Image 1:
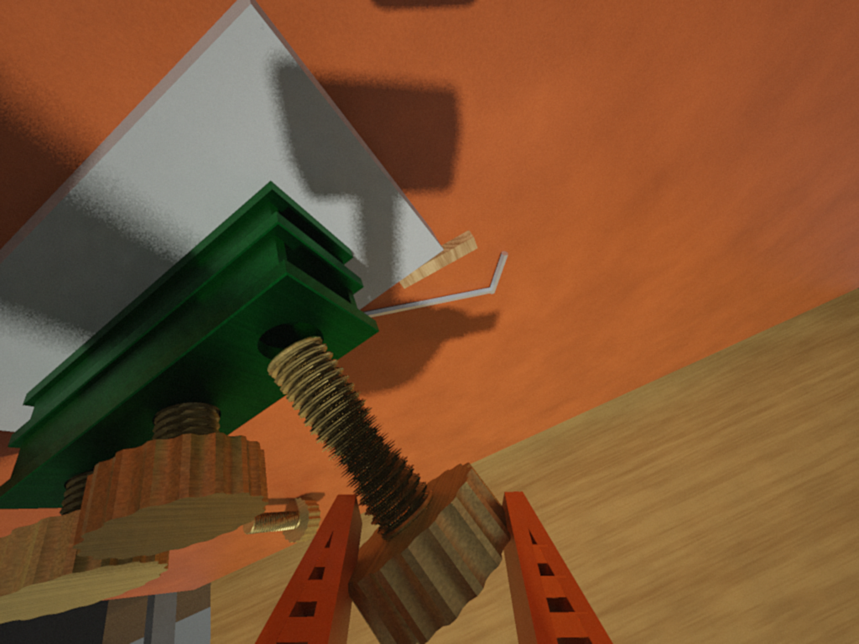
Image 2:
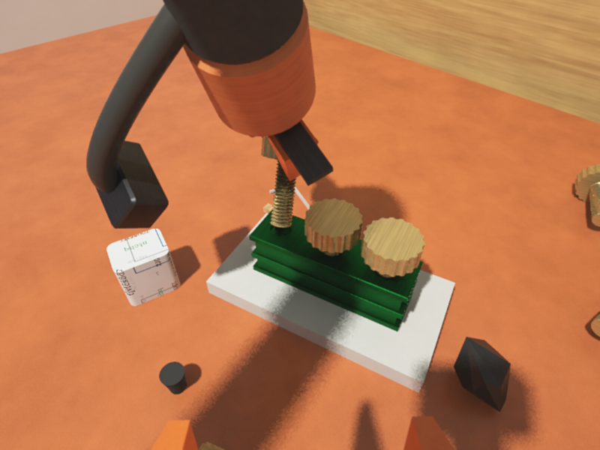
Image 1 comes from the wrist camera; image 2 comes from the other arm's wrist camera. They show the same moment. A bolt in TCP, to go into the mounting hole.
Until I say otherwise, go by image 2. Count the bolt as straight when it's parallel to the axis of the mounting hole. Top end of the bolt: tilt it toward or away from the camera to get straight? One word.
toward
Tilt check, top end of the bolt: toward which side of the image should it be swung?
Left
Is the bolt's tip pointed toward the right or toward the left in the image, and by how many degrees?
Toward the left, 8.4°
